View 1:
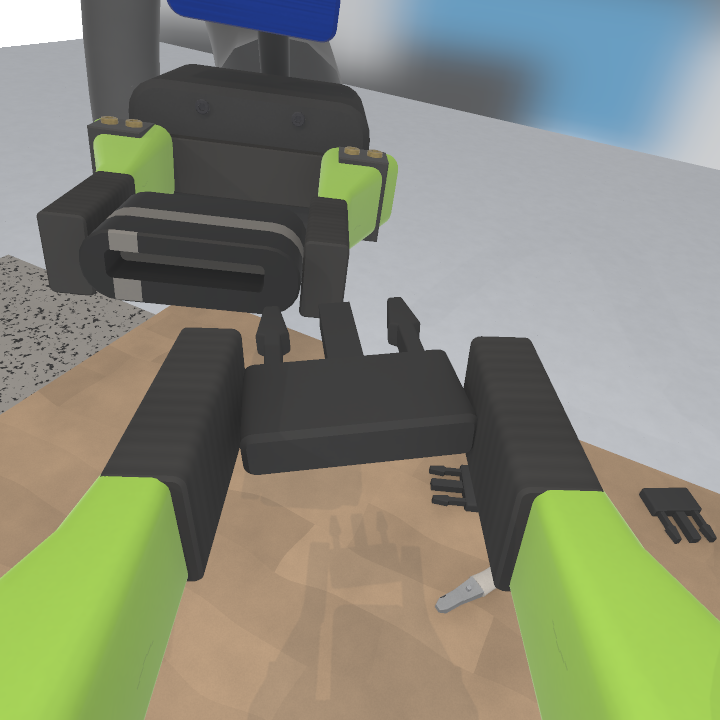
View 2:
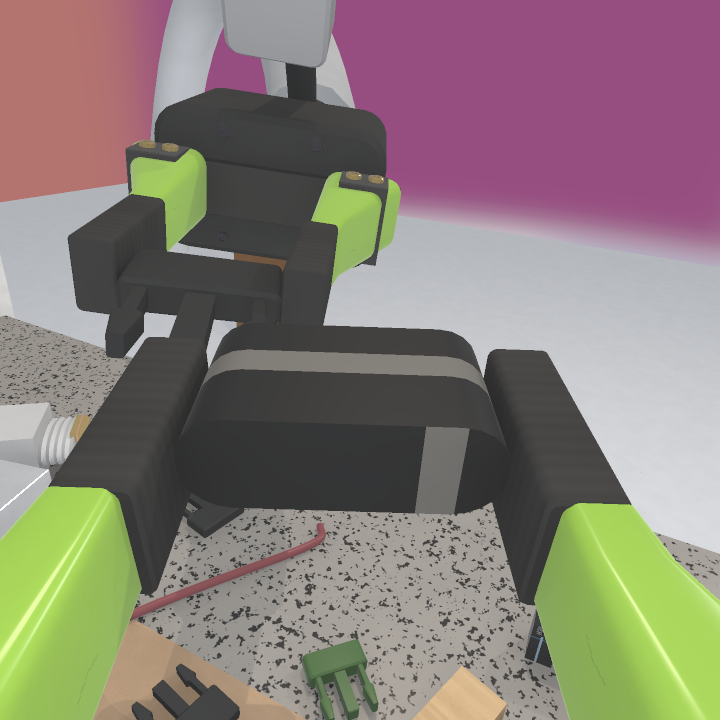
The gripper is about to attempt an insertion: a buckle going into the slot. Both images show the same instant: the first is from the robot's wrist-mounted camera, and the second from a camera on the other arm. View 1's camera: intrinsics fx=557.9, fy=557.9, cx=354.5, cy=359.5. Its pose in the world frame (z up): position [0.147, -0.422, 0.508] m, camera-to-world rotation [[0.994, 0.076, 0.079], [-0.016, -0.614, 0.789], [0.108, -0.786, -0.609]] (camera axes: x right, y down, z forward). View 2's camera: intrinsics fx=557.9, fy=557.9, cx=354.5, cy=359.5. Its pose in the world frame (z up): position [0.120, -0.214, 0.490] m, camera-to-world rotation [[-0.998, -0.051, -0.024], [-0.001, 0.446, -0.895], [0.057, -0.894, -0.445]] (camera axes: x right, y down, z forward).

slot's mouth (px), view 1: (185,271)
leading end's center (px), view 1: (334,313)
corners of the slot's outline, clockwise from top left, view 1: (103,249), (264,266), (263,292), (106,277)
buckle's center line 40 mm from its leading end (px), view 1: (359,431)
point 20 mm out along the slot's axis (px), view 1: (162,313)
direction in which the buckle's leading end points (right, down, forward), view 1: [-0.13, -0.56, 0.82]
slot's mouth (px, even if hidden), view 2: (353,361)
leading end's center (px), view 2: (185,352)
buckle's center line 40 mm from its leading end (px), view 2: (208,276)
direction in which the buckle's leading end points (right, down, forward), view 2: [0.11, 0.51, -0.85]
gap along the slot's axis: 6.6 mm
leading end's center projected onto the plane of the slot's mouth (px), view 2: (177,369)
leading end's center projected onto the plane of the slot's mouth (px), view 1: (334,300)
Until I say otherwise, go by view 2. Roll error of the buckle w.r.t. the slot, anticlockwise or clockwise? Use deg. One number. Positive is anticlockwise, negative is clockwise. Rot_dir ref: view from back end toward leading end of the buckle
8
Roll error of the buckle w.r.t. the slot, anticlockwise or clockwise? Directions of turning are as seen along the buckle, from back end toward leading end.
anticlockwise
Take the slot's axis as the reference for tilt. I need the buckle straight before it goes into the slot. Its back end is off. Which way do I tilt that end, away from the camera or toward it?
Toward the camera.
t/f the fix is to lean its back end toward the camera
true
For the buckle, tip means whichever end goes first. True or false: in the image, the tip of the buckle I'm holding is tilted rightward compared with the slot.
True
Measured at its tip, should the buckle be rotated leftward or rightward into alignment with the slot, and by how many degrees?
Leftward, 6°
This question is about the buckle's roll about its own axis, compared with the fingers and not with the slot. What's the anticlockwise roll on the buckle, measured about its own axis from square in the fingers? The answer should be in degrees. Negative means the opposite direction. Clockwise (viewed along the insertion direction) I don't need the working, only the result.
2
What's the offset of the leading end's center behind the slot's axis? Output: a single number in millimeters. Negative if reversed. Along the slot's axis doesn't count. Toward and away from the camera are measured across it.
12.2
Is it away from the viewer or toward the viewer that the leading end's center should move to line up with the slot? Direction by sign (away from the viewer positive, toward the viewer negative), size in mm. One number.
-12.2
